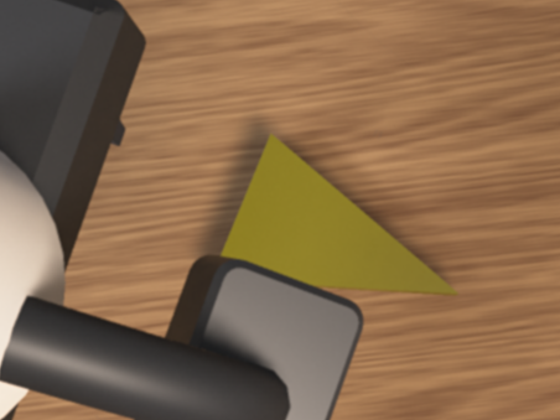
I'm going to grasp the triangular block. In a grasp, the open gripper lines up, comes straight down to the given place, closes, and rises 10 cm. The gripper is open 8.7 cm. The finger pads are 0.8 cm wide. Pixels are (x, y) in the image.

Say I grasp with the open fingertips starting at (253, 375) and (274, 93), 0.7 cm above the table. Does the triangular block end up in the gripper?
Yes
